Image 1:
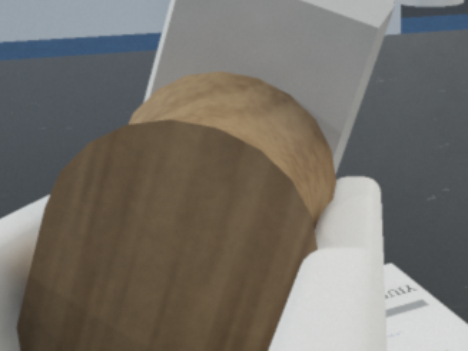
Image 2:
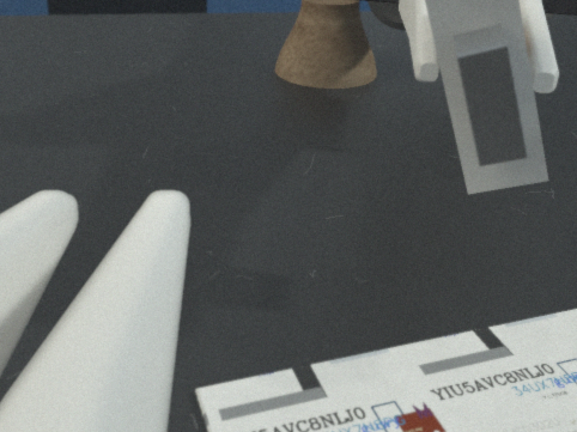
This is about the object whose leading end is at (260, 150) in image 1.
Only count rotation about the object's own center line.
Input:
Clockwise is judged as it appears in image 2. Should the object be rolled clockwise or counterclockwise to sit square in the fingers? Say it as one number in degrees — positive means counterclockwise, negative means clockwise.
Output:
-20

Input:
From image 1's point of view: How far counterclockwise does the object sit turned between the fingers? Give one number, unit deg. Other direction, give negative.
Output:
-20

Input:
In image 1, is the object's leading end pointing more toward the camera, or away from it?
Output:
Away

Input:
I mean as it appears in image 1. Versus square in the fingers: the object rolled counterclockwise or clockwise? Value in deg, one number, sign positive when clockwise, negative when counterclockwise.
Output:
20
